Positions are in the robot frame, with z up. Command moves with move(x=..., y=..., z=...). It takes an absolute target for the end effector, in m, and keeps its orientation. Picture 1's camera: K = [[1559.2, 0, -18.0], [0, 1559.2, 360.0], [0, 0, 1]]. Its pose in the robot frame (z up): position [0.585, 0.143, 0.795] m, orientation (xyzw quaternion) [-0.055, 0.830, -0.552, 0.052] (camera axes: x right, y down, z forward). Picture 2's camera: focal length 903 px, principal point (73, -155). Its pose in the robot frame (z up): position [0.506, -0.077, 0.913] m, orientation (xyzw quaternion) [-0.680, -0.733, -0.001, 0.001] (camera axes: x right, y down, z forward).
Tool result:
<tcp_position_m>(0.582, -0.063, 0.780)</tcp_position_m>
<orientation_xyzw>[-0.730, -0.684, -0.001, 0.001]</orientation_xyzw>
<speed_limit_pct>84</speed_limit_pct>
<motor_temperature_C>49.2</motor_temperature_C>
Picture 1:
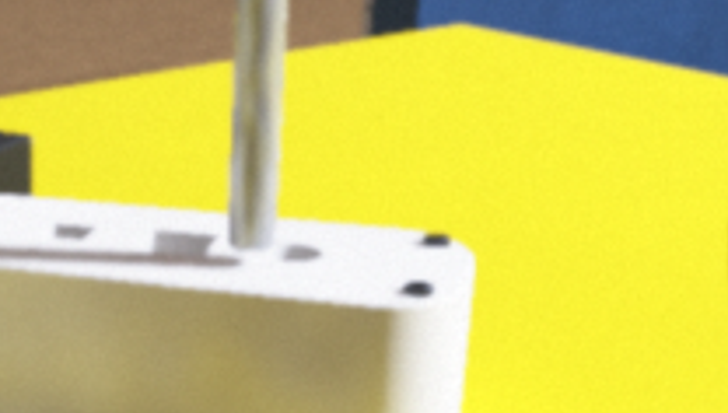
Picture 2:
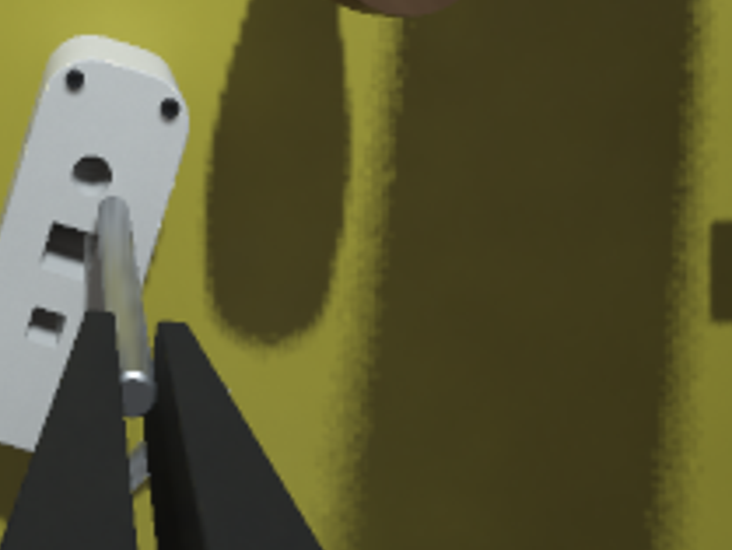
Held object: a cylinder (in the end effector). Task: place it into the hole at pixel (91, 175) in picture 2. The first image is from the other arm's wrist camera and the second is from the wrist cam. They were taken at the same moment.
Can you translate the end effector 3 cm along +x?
move(x=0.612, y=-0.063, z=0.780)
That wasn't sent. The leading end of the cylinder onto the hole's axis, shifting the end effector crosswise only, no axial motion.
move(x=0.576, y=-0.068, z=0.780)
